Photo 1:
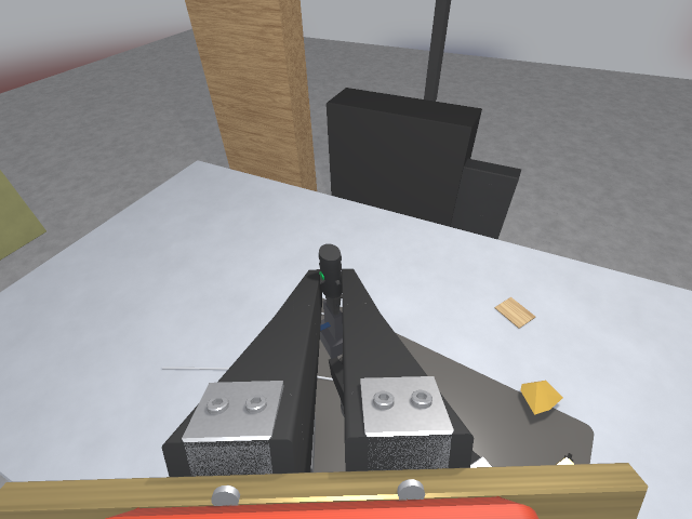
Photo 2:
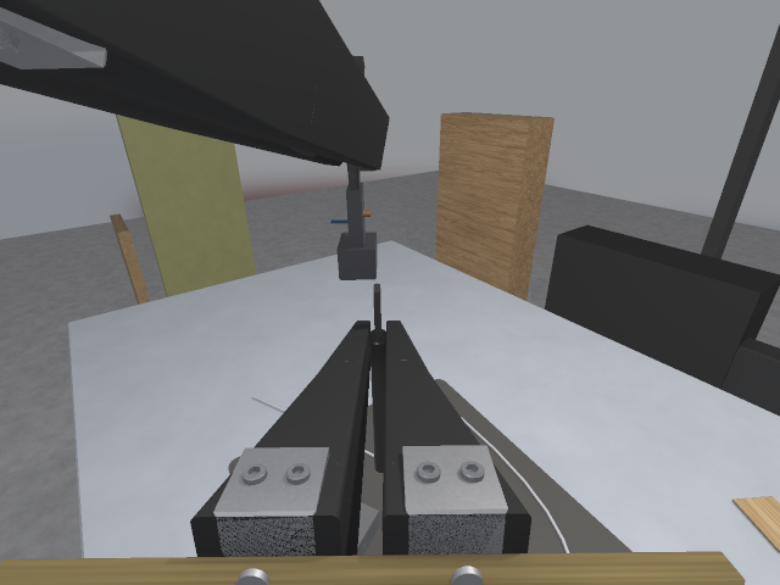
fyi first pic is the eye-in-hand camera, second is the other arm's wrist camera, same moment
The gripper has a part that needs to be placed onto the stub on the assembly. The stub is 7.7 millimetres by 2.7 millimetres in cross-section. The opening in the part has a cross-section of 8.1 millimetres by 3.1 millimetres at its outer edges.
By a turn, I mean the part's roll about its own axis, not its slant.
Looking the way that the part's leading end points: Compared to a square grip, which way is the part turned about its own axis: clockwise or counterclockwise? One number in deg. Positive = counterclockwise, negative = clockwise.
27.0
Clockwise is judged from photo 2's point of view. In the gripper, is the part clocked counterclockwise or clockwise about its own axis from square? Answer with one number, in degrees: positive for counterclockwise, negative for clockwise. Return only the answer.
27.0
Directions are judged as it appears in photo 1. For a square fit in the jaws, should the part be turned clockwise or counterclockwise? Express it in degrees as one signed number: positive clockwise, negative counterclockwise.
27.0
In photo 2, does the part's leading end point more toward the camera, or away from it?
Away
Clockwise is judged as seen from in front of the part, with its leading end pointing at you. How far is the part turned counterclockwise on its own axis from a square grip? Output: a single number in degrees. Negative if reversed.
-27.0
